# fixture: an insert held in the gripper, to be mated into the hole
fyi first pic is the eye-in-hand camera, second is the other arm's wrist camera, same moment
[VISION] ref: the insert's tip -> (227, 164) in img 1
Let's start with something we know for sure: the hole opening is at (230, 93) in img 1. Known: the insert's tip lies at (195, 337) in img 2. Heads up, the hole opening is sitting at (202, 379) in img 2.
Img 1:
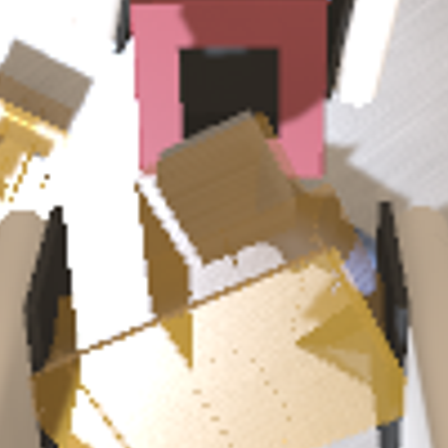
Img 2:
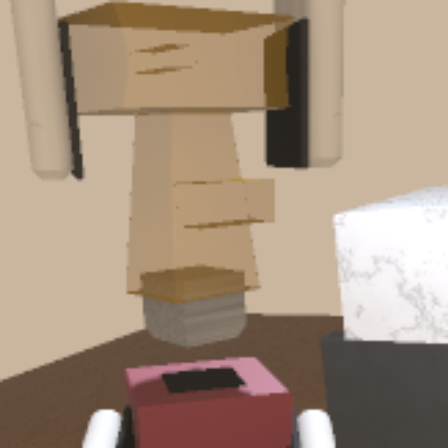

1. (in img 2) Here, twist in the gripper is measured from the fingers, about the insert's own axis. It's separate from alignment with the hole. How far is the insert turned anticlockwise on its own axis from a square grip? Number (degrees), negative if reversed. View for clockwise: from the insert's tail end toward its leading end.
26
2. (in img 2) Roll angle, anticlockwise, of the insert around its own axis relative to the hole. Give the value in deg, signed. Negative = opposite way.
26
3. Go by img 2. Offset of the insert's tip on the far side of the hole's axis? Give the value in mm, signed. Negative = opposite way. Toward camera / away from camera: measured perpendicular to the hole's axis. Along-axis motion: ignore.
7
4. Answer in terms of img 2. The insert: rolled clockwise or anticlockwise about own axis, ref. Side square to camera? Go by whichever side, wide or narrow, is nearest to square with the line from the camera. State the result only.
Anticlockwise
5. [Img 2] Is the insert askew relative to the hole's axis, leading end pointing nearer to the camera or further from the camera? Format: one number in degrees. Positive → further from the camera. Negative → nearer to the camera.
0
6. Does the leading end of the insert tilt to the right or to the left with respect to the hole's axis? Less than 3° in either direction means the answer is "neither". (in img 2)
neither
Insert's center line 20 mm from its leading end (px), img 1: (224, 243)
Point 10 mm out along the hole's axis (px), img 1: (229, 127)
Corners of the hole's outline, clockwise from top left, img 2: (159, 373), (231, 366), (248, 385), (169, 393)
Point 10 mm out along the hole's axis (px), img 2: (198, 321)
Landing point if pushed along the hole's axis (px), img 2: (197, 368)
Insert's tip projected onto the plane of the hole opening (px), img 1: (228, 143)
